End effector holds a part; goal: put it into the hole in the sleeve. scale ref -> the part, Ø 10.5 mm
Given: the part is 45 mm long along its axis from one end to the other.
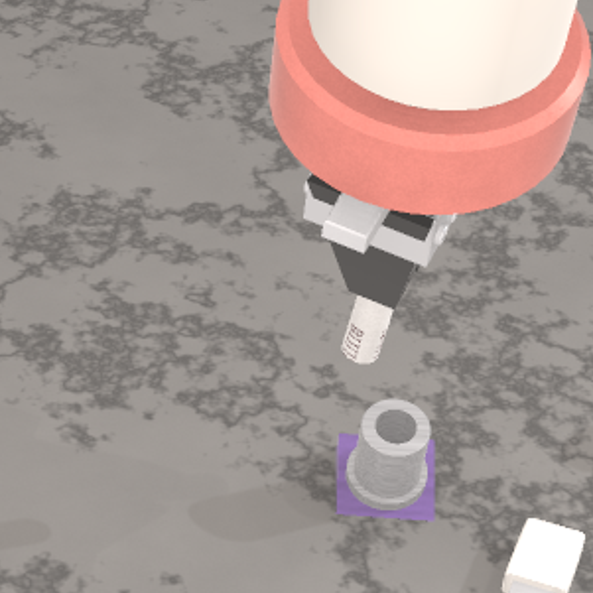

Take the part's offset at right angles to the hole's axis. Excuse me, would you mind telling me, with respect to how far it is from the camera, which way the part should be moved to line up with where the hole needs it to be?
Nearer the camera
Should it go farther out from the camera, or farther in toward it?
Farther in toward the camera, 6.4 mm.
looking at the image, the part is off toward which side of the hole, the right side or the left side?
the left side
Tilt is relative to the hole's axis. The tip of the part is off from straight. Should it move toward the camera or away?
away
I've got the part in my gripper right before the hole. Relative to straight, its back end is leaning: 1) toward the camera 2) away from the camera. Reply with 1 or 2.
2
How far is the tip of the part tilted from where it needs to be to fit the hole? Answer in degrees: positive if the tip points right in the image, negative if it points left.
-6°
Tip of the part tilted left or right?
Left
